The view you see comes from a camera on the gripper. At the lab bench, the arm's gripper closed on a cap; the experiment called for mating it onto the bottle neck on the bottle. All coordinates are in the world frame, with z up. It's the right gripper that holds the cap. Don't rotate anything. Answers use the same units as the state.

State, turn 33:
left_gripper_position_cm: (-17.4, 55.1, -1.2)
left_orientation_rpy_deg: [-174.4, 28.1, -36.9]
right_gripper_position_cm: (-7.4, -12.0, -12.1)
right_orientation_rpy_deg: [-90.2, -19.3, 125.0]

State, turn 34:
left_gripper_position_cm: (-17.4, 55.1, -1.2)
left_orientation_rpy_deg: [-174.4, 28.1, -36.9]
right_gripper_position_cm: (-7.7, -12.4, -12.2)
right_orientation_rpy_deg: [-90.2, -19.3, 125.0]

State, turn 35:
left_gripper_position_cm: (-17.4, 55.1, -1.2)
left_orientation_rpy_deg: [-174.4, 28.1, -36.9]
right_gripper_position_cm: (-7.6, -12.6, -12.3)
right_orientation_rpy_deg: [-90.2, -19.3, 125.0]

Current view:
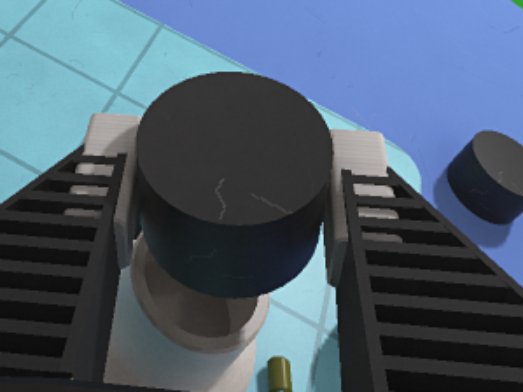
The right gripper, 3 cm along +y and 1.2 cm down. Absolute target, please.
(-7.6, -9.6, -13.5)
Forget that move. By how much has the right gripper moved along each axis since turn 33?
(-0.2, -0.6, -0.2)
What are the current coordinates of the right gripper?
(-7.6, -12.6, -12.3)
